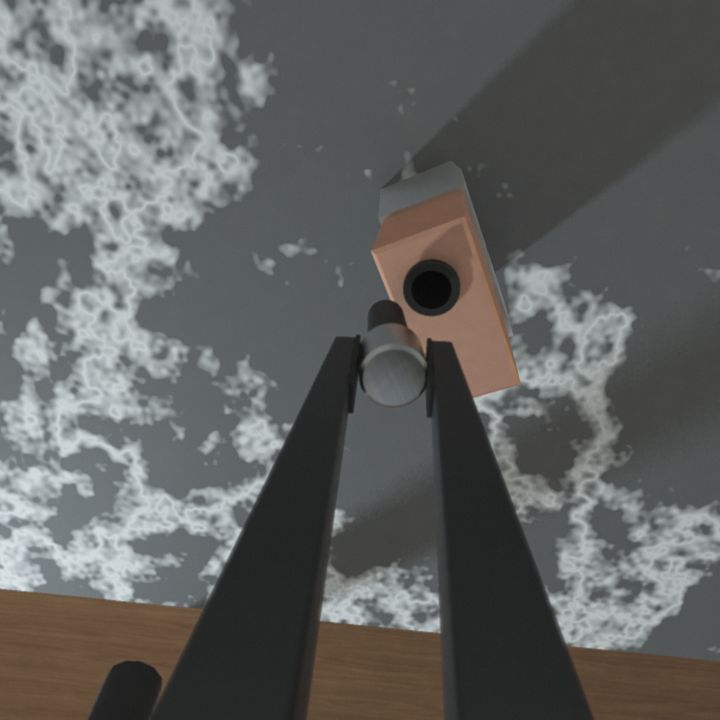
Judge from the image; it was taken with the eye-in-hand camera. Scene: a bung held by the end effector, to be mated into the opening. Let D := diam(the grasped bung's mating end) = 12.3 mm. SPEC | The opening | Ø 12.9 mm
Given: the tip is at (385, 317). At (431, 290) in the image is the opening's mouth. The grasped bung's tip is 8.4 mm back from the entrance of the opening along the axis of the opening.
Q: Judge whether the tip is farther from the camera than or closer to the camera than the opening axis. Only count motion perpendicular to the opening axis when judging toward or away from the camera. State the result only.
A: Farther

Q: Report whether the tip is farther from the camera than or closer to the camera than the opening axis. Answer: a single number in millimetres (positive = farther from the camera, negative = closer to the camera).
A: +8.2

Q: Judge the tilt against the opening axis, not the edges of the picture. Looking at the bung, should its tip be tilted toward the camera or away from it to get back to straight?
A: toward

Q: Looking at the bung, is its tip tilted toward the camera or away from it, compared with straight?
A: away

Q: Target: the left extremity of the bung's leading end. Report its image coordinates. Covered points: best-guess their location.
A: (367, 315)

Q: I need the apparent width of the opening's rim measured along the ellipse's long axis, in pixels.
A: 41 px

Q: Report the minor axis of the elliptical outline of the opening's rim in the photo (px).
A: 38 px

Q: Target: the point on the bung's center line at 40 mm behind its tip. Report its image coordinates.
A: (392, 368)

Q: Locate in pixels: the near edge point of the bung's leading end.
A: (388, 299)

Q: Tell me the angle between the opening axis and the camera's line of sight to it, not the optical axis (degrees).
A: 19°

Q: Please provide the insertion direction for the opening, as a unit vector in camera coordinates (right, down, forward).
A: [0.13, -0.43, 0.90]

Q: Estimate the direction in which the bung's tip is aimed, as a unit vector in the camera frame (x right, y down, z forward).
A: [0.00, -0.39, 0.92]

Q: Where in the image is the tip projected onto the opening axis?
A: (430, 298)

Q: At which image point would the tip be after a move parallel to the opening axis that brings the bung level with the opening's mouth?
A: (388, 307)

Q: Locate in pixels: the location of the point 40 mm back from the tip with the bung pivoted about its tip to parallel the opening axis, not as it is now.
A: (371, 374)
